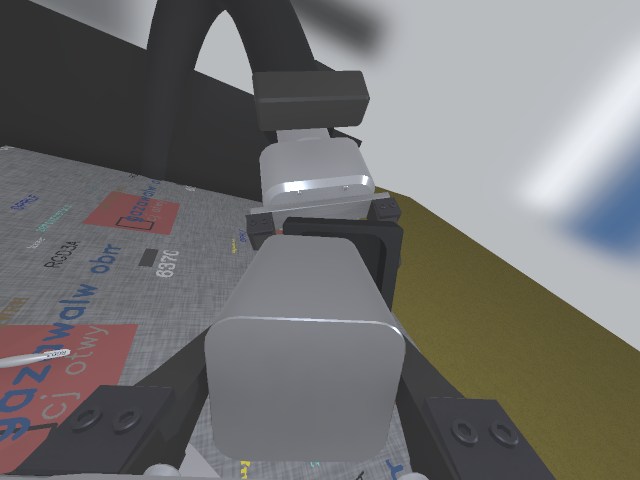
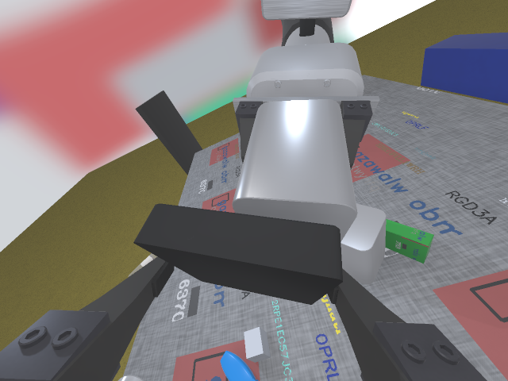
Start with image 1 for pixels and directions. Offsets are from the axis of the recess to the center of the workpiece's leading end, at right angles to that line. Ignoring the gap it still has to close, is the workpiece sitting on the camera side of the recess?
Yes

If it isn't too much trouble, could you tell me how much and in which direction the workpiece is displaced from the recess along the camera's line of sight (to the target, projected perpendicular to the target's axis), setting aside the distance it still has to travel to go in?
3.9 mm toward the camera

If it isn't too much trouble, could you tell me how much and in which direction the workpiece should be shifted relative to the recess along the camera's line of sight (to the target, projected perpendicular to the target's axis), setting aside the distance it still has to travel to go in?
3.9 mm away from the camera

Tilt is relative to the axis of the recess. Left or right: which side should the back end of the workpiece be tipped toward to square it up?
Left

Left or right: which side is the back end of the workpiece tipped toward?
Right

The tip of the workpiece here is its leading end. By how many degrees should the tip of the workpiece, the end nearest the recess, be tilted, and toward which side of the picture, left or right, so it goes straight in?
2° to the right

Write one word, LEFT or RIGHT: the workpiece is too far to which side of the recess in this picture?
LEFT

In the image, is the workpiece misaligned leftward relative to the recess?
Yes
